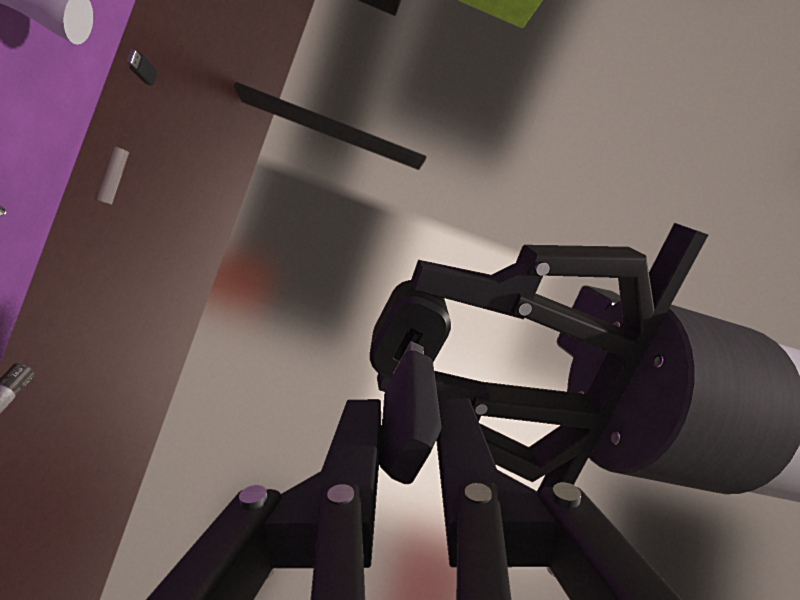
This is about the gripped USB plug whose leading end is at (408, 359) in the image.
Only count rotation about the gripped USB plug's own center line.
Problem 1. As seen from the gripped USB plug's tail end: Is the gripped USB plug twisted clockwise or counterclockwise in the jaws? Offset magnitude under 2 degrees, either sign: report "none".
Clockwise
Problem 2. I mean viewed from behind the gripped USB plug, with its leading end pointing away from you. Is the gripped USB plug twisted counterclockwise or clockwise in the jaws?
Clockwise
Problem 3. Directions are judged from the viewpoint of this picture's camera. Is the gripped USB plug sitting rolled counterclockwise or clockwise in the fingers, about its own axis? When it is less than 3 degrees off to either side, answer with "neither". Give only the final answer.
Clockwise
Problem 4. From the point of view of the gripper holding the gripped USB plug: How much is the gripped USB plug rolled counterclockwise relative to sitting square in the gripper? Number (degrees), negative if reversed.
-27.4
